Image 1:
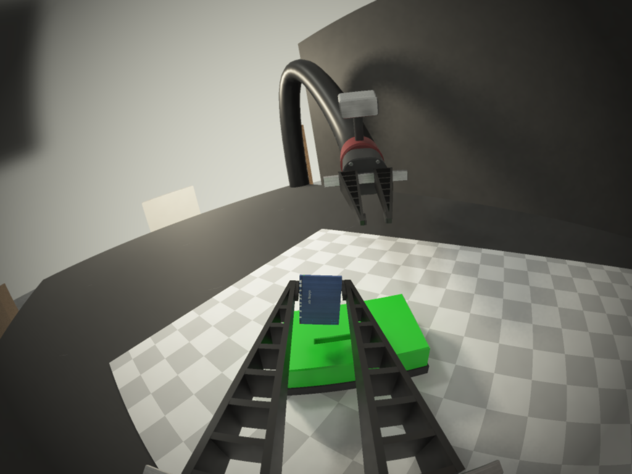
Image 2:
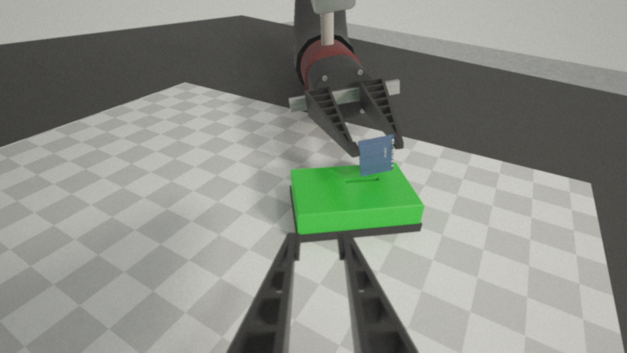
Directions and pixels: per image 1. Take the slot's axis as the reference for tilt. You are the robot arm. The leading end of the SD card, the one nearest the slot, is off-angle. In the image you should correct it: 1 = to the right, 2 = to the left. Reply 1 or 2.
1

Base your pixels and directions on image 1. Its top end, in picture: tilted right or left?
right

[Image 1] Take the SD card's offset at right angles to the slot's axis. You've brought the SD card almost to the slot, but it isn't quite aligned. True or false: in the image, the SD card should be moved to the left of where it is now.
False

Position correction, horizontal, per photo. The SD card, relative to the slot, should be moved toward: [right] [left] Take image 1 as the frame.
Right

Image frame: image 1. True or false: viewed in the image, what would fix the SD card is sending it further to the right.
True

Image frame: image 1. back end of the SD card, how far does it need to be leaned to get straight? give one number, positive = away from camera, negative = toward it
-8°

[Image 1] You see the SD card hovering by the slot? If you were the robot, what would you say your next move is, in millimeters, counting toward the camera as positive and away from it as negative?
+5.9 mm

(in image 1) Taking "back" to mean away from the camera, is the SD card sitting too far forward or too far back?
too far back

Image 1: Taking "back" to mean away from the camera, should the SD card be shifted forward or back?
forward
